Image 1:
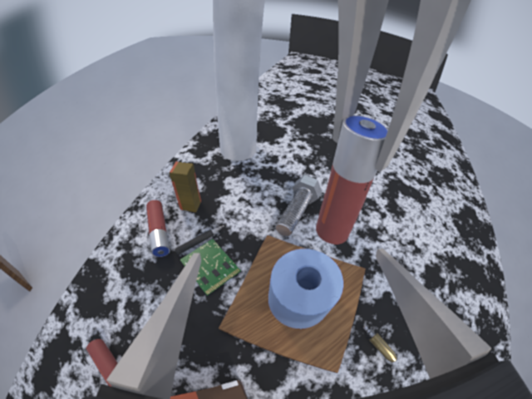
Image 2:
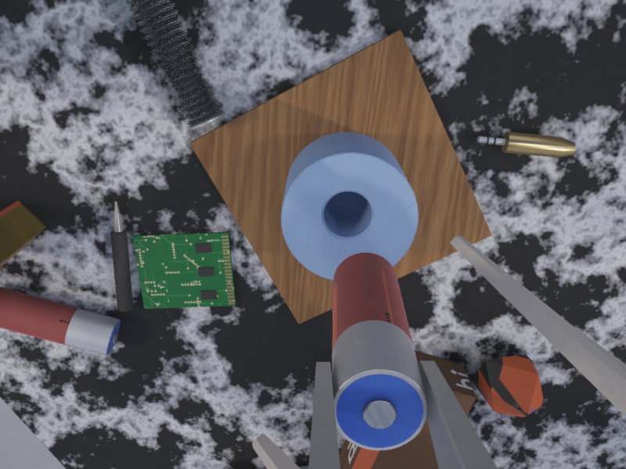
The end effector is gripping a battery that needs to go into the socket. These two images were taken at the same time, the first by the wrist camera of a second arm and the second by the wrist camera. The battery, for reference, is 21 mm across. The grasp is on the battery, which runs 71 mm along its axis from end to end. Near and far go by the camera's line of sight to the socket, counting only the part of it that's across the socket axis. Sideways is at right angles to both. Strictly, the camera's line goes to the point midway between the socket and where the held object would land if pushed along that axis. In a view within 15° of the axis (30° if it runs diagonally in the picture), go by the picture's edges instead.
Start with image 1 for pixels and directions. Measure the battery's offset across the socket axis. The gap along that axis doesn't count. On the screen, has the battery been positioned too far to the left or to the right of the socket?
It has been positioned too far to the right.
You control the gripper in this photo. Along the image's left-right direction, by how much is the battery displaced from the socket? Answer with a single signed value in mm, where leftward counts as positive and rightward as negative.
-2.2 mm
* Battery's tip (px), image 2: (365, 281)
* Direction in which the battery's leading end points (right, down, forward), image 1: [-0.04, 0.70, 0.71]
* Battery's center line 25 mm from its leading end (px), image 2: (368, 316)
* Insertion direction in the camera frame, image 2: [0.01, -0.36, 0.93]
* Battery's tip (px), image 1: (332, 230)
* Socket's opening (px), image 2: (347, 215)
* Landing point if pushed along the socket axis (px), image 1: (311, 278)
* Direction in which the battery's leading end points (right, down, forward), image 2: [0.04, -0.33, 0.94]
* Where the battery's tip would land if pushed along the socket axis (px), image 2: (352, 214)
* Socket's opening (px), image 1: (309, 277)
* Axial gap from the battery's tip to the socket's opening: 68.9 mm
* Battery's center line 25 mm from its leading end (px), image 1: (343, 201)
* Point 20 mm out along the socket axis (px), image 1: (313, 266)
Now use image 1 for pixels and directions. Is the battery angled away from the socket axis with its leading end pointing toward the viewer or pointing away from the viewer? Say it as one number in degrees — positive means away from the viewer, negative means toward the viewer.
-2.2
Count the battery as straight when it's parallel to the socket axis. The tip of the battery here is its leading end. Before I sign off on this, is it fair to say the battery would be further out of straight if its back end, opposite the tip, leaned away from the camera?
Yes
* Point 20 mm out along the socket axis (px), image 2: (350, 231)
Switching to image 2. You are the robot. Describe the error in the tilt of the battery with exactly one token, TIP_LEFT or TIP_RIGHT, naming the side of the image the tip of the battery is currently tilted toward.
TIP_RIGHT
